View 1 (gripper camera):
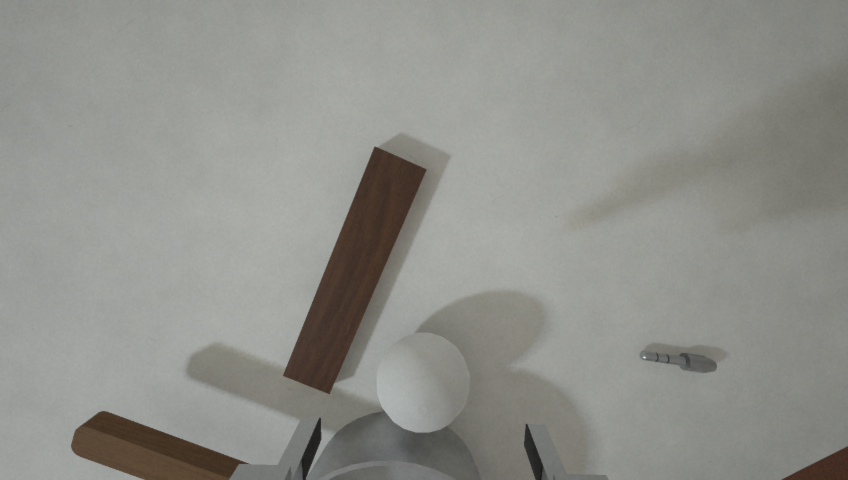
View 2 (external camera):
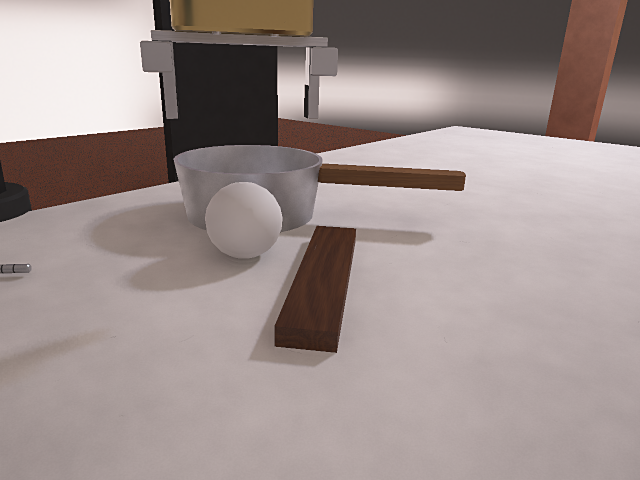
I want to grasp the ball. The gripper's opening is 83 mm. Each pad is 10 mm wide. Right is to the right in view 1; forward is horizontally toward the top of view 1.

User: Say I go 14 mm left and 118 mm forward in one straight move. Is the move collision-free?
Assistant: Yes.
